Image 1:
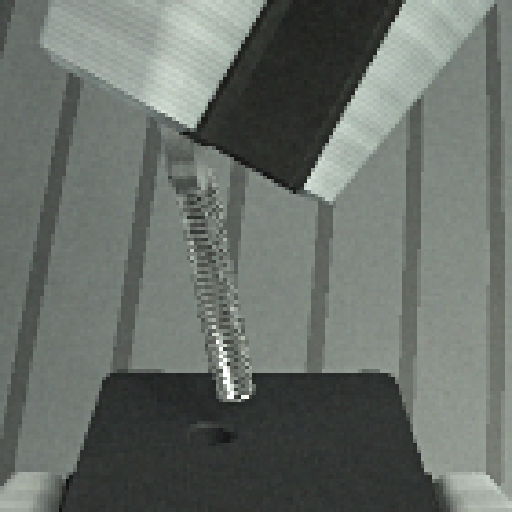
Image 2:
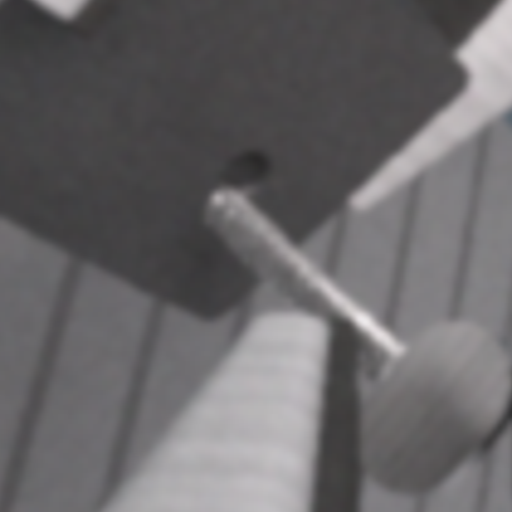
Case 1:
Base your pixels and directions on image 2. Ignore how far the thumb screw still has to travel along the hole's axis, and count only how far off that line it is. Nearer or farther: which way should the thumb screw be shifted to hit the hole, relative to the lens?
Farther

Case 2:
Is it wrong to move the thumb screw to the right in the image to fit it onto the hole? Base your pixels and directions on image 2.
No

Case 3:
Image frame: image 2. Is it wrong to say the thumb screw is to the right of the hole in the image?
Yes

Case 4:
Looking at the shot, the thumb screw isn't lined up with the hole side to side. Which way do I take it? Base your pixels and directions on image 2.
Right

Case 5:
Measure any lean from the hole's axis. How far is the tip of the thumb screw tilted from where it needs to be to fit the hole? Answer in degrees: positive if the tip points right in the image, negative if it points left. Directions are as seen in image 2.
-14°

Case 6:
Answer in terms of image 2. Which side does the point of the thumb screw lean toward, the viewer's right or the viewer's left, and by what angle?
The viewer's left, 14°
